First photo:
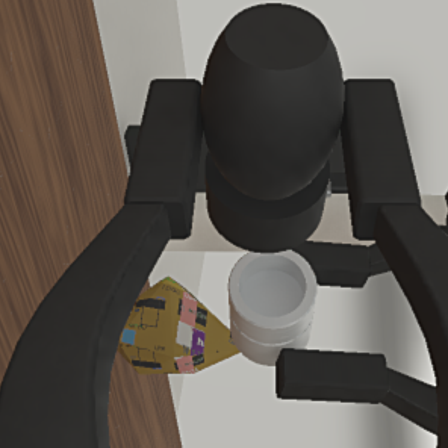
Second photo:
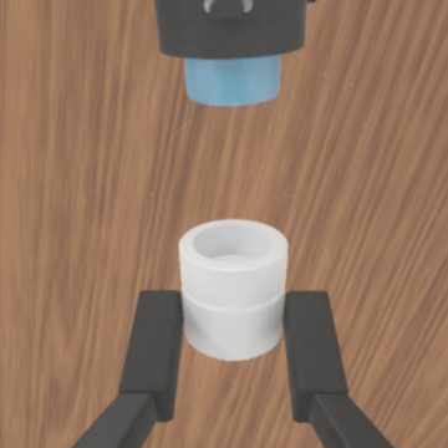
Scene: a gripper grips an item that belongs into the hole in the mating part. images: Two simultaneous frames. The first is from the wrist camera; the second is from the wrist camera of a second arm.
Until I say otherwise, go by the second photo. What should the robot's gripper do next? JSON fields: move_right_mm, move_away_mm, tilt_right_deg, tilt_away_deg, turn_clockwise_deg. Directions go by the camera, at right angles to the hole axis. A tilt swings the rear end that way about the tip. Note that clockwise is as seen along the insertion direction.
{"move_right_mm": 0.1, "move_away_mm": -2.7, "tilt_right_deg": 2, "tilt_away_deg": 1, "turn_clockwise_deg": 0}
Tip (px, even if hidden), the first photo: (263, 220)
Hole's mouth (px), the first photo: (272, 284)
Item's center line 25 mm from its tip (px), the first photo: (268, 150)
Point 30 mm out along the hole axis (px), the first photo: (275, 217)
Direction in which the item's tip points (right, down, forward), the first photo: [-0.03, 0.71, 0.71]
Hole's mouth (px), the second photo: (233, 241)
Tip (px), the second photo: (233, 94)
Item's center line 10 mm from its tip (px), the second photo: (231, 33)
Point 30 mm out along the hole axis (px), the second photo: (233, 91)
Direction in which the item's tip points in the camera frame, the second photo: [0.04, 0.82, 0.58]
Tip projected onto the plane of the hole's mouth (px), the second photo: (233, 236)
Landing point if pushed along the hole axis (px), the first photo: (262, 285)

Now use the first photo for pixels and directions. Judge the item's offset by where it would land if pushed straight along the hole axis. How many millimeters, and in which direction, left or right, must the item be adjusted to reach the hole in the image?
2.7 mm, right

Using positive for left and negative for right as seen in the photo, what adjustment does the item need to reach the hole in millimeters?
-2.7 mm
